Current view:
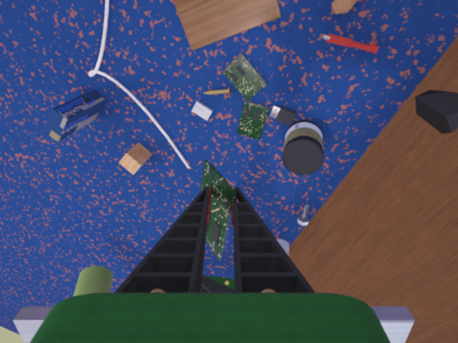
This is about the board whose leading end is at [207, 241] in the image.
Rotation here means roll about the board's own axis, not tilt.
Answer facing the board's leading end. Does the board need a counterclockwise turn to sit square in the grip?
Yes
